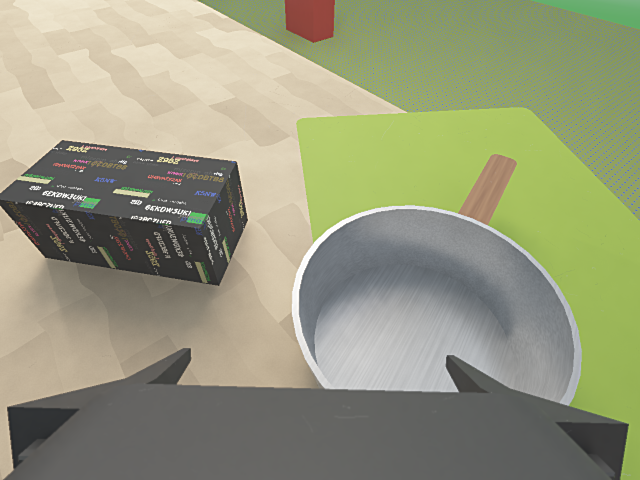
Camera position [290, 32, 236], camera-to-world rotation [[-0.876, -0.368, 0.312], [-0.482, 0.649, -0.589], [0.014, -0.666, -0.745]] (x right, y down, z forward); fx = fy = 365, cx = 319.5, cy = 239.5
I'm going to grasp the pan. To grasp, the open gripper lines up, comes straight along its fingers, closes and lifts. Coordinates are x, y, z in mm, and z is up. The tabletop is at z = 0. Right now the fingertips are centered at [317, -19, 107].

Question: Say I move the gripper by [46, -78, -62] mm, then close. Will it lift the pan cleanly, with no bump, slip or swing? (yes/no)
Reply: no
